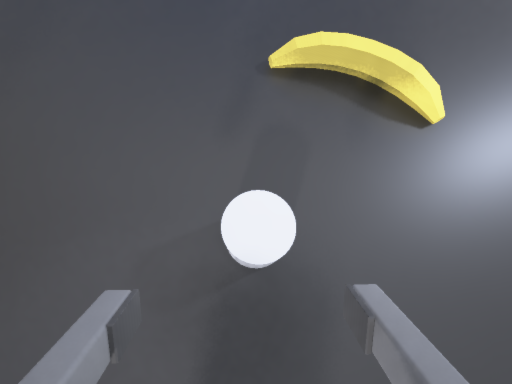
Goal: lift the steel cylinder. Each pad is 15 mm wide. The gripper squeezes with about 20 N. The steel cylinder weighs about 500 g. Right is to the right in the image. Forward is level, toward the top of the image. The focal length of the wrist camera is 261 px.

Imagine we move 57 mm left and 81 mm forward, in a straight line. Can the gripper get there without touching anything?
Yes

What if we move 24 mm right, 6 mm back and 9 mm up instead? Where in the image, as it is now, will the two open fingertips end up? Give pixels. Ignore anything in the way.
(194, 322) and (413, 316)

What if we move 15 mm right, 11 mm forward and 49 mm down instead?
(198, 278) and (337, 275)
